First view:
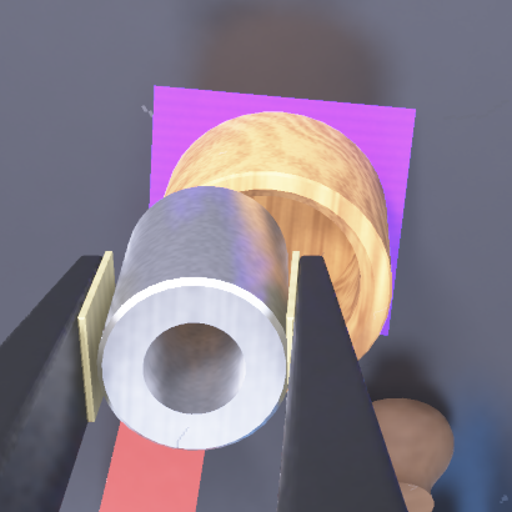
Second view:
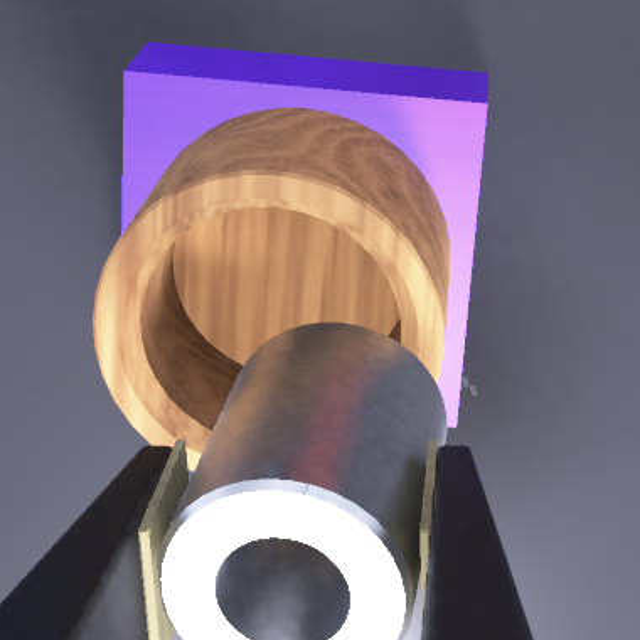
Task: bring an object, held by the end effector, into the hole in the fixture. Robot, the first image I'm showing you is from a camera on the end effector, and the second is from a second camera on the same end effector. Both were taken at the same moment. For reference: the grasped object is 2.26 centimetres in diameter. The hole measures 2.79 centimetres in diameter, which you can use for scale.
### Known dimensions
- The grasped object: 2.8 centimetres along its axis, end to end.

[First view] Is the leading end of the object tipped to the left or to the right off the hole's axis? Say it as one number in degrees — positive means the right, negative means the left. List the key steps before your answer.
Leading end at [207, 260]
20 mm back along its center line: [198, 333]
If it were straight, that would be at [187, 342]
The difference has a component of 9.0 px to the right
At about 8.15 px/mm, that's 9.0 / 8.15 = 1.1 mm
Its tail end leans asin(1.1 / 20) = 3° that way, so its leading end points to the left
So: -3
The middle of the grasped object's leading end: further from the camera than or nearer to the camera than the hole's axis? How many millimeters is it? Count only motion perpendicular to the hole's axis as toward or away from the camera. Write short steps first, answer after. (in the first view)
The first view: leading end at [207, 260], hole at [265, 287]
The second view: leading end at [338, 418], hole at [267, 338]
Let g be the gap along the axis, d the offset away from the first view's camera, and s the offset to the right in the first view
s ≈ -8.9 mm
In the first view it looks -2.6 mm out along the axis: 0.52 g + 0.85 d + 0.04 s = -2.6
In the second view it looks 5.5 mm out along the axis: 0.45 g - 0.88 d + 0.14 s = 5.5
Solving: g = 4.5 mm, d = -5.4 mm
So: 5.4 mm nearer
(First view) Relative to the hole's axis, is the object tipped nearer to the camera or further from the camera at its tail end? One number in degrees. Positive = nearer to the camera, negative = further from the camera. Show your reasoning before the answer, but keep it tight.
If it were straight, the object would be seen about 30° from end-on
It's seen about 26° from end-on
Its tail end leans 30 - 26 = 4° nearer to the camera, so its leading end points further from the camera
So: 4
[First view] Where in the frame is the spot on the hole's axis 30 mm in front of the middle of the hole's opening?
[248, 419]
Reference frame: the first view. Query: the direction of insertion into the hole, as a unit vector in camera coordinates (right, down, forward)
[0.02, -0.31, 0.95]
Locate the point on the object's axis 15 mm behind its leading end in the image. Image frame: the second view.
[311, 504]
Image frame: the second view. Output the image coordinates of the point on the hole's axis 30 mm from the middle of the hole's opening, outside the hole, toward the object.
[214, 489]
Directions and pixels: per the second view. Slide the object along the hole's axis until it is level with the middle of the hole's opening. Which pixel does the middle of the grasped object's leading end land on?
[343, 398]
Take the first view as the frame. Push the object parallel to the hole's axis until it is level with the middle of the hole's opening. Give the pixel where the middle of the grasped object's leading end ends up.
[211, 245]
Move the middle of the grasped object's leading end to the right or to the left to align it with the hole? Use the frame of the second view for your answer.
Left
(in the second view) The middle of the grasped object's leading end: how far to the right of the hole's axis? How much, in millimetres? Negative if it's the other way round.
9.4
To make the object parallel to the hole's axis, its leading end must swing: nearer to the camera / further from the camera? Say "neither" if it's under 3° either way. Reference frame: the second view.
Further
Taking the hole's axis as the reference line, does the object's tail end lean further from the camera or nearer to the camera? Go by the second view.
Further
